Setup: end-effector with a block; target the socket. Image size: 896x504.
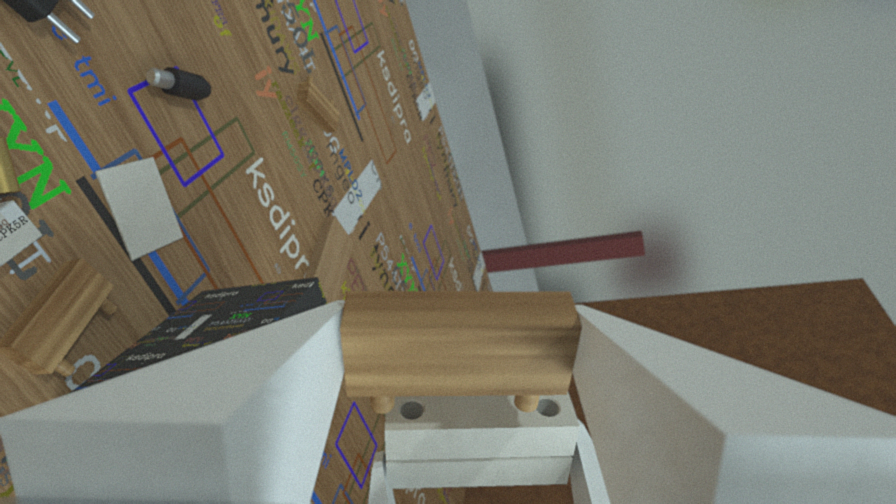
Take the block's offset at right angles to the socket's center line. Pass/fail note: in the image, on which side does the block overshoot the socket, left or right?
Left
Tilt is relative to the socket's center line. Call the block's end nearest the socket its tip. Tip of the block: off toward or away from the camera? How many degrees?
Away, 4°
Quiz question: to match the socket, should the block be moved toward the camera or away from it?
Away from it
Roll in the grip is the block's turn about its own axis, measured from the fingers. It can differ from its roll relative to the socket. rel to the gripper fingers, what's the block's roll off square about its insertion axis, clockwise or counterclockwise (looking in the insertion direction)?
counterclockwise
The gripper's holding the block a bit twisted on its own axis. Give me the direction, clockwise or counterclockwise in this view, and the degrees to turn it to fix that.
Clockwise, 3°
